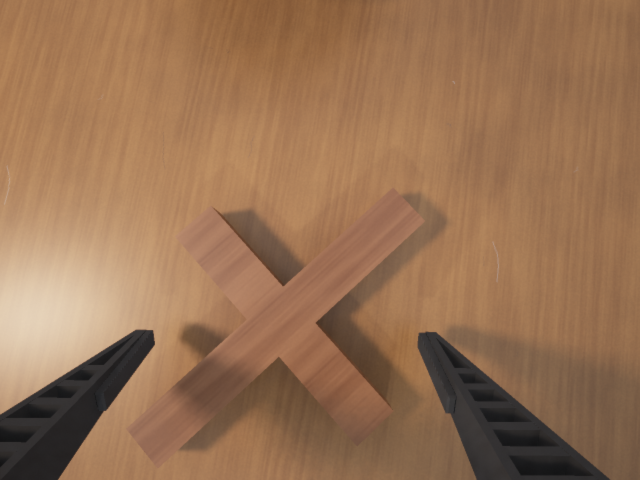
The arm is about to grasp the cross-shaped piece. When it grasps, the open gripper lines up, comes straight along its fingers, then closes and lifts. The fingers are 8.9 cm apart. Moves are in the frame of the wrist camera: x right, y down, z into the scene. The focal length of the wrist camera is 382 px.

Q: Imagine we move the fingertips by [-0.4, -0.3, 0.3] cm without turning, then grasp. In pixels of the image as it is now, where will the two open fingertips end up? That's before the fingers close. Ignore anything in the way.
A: [146, 324] and [403, 326]

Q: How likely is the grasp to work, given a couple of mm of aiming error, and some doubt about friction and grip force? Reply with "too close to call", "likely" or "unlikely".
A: too close to call

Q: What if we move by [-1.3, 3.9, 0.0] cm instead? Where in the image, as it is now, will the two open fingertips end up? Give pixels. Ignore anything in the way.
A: [116, 451] and [379, 453]

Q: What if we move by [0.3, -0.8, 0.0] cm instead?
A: [162, 313] and [425, 315]

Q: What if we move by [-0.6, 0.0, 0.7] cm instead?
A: [146, 331] and [395, 334]

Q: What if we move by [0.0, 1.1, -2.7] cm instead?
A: [111, 404] and [443, 407]

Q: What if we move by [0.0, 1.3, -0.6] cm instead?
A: [146, 381] and [422, 383]
